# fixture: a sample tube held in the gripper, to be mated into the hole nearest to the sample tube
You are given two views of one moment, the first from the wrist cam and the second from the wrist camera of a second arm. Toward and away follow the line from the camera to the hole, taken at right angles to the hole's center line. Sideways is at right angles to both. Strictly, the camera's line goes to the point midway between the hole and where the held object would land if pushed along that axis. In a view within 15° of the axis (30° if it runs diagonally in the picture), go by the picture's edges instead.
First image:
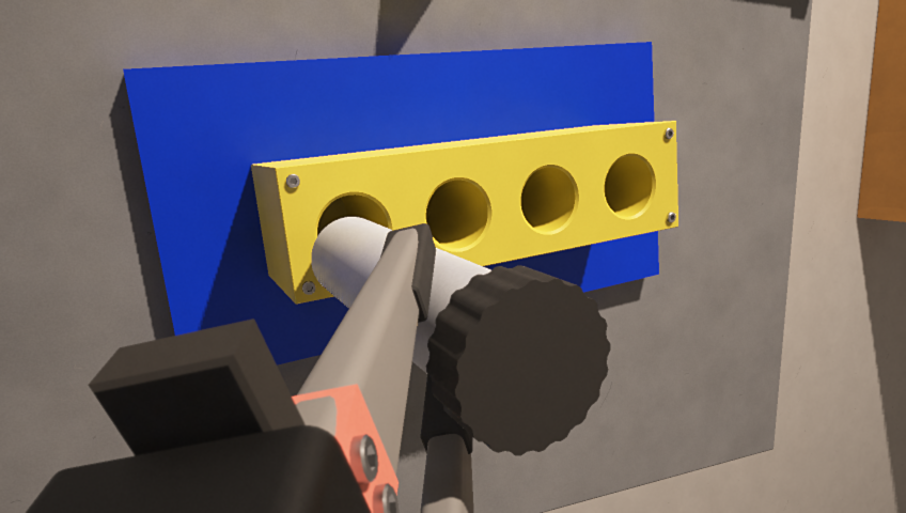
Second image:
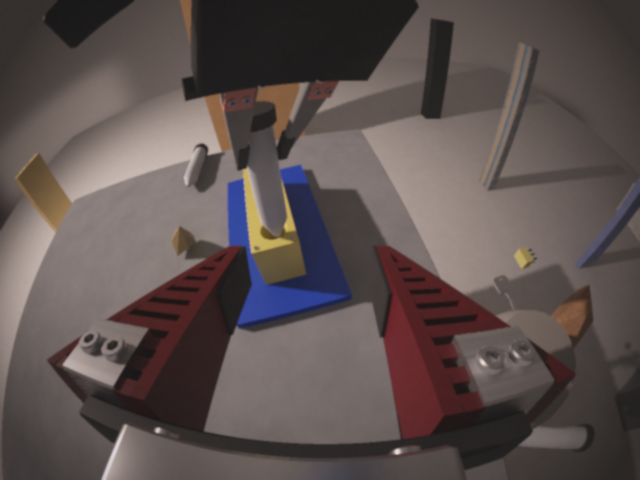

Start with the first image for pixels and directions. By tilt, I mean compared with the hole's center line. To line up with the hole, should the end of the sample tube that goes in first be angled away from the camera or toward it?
away
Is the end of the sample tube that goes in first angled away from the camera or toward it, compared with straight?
toward
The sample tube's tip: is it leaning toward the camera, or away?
toward
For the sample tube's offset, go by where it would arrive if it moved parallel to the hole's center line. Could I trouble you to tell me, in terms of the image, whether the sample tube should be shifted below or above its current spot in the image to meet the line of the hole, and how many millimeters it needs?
Above, 8.2 mm
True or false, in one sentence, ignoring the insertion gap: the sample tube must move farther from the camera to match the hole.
True, it must move farther from the camera.
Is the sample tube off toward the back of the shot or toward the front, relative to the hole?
Toward the front
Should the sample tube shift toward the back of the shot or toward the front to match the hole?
Toward the back
